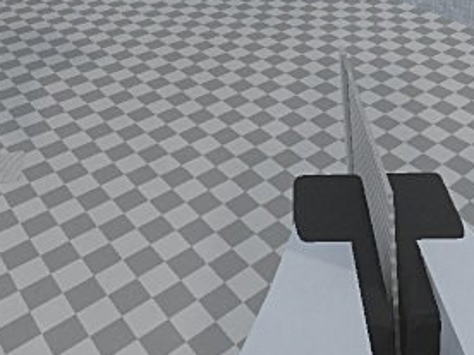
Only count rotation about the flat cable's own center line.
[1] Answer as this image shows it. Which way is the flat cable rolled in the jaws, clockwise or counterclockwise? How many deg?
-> Counterclockwise, 3 deg

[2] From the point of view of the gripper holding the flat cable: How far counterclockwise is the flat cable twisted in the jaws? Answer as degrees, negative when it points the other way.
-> 3

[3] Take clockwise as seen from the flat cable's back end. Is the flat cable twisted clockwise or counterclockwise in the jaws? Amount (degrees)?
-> Counterclockwise, 3 deg
